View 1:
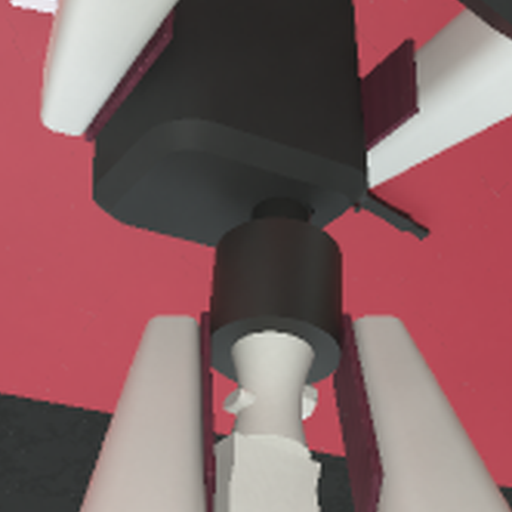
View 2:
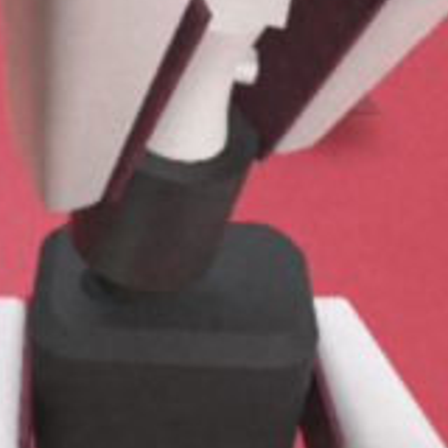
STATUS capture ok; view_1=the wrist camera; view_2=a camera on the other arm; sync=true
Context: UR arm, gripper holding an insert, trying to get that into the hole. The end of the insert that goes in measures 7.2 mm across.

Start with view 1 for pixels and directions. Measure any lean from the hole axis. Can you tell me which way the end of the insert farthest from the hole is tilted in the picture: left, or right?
Left
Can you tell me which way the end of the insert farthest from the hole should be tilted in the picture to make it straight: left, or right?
Right
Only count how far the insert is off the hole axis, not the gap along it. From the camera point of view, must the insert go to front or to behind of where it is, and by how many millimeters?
To behind, 2.0 mm
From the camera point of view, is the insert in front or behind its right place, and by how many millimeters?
In front, 2.0 mm
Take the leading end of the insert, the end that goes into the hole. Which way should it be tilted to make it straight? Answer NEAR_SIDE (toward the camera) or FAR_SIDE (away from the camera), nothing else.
NEAR_SIDE
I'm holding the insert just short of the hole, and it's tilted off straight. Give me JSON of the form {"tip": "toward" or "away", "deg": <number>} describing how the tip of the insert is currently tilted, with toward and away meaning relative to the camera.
{"tip": "away", "deg": 11}
